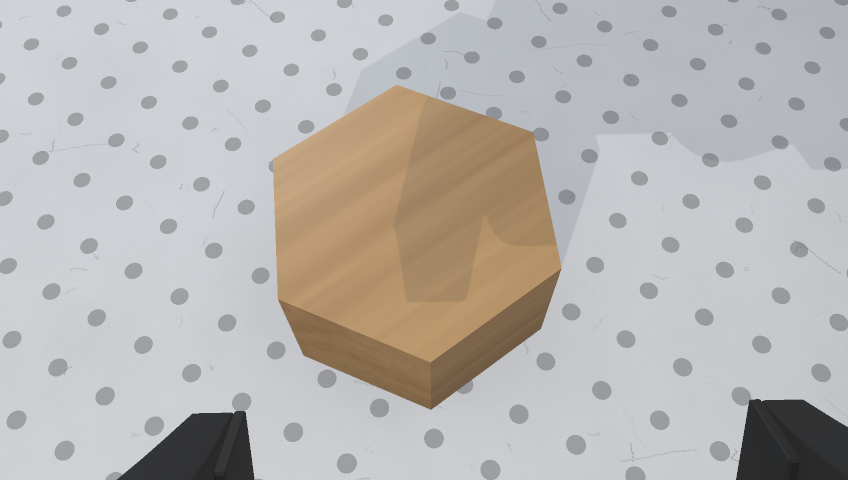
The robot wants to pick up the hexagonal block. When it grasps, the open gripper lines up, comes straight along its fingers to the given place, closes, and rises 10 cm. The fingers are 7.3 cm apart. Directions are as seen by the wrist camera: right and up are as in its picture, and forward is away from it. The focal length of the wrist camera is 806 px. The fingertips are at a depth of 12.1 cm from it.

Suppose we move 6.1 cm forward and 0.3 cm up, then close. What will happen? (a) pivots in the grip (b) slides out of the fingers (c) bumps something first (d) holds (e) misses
e

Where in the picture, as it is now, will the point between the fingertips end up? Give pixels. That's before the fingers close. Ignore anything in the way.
[473, 367]

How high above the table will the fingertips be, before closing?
4.9 cm
